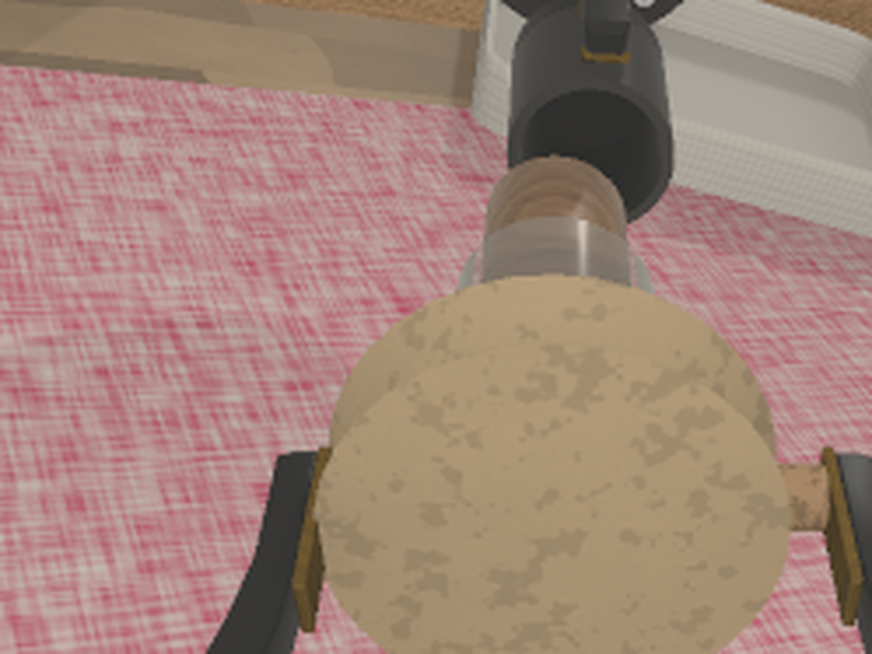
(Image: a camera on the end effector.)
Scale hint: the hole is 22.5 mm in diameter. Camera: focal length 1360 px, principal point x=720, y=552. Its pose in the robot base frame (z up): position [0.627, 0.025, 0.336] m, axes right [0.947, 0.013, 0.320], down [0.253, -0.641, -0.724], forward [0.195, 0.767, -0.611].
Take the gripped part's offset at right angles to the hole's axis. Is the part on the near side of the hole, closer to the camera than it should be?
No

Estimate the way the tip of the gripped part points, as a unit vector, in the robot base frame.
[-0.11, 0.99, 0.00]

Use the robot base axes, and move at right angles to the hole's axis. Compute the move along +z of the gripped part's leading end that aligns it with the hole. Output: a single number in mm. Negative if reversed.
+5

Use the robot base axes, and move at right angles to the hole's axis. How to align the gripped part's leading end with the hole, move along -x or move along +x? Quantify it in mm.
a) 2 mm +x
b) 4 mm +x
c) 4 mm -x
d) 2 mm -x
b

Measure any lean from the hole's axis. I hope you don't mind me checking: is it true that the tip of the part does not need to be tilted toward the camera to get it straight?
No

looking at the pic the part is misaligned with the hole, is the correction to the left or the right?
to the right

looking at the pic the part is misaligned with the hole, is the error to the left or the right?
to the left

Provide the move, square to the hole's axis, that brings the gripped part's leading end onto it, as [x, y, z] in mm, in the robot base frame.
[4.3, 0.3, 5.3]

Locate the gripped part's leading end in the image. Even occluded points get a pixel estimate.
x=556, y=218

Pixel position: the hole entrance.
x=591, y=157

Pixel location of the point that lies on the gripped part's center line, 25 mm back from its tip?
x=556, y=306

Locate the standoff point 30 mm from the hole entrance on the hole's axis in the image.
x=595, y=262

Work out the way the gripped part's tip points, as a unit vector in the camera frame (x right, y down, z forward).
[-0.09, -0.67, 0.74]

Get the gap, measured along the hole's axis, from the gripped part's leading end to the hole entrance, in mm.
11

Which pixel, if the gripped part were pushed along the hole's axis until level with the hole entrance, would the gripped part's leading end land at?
x=556, y=180
